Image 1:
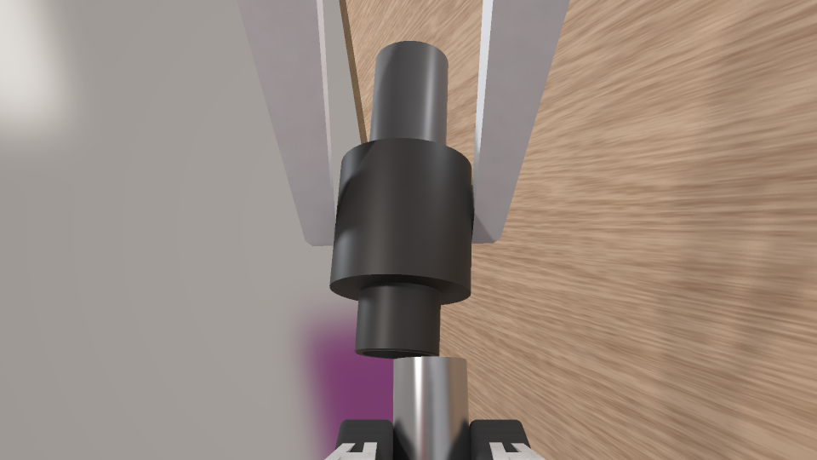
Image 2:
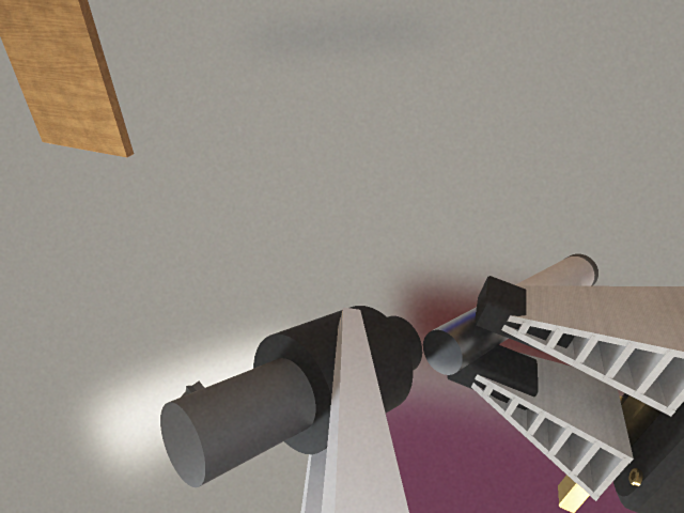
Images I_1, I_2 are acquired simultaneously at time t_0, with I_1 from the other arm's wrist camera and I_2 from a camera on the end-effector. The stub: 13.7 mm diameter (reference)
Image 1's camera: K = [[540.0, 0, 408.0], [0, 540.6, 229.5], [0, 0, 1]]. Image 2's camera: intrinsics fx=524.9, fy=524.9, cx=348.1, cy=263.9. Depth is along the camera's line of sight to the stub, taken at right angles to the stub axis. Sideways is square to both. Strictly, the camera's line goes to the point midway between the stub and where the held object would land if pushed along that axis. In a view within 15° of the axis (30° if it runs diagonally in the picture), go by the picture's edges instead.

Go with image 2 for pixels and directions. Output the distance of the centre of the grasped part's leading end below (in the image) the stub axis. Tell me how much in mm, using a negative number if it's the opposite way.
-8.1

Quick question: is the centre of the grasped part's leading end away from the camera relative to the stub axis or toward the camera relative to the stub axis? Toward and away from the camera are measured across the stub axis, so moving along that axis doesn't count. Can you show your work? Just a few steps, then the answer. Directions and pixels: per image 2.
Image 2: leading end at (399, 344), stub at (442, 352)
Image 1: leading end at (396, 355), stub at (430, 360)
Let g be the gap along the axis, d the offset away from image 2's camera, and s the offset downward in image 2
s ≈ -8.1 mm
In image 2 it looks 9.8 mm out along the axis: 0.67 g + 0.74 d + 0.03 s = 9.8
In image 1 it looks 1.0 mm out along the axis: 1.0 g - 0.04 d + 0.08 s = 1.0
Solving: g = 2.1 mm, d = 11.7 mm
Final answer: away

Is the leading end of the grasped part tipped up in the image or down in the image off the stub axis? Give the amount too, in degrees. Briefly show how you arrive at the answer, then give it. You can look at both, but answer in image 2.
Leading end at (399, 344)
50 mm back along its center line: (267, 404)
If it were straight, that would be at (266, 412)
The difference has a component of 6.4 px up in the image
At about 4.23 px/mm, that's 6.4 / 4.23 = 1.5 mm
Its tail end leans asin(1.5 / 50) = 2° that way, so its leading end points down in the image
Final answer: down, 2°

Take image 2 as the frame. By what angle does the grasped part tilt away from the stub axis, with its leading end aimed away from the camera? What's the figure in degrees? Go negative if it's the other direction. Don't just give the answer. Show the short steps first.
If it were straight, the grasped part would be seen about 46° from end-on
It's seen about 44° from end-on
Its tail end leans 46 - 44 = 2° toward the camera, so its leading end points away from the camera
Final answer: +2

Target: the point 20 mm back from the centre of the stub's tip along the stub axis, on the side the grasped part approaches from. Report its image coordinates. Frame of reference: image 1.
(428, 256)

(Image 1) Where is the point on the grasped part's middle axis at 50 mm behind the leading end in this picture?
(407, 143)

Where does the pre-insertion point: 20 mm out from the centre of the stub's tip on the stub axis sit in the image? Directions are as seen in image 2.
(397, 378)

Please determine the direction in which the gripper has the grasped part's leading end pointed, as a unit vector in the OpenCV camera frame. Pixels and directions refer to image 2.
[0.70, -0.19, 0.69]

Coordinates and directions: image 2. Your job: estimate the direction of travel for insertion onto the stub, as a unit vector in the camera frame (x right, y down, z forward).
[0.70, -0.23, 0.67]

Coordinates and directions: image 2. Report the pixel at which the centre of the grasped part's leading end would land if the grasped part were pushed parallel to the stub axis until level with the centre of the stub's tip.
(403, 341)

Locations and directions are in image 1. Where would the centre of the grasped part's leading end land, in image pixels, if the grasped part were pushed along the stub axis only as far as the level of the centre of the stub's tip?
(396, 365)

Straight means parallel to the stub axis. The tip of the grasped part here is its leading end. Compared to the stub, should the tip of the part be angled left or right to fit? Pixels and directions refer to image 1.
Right.
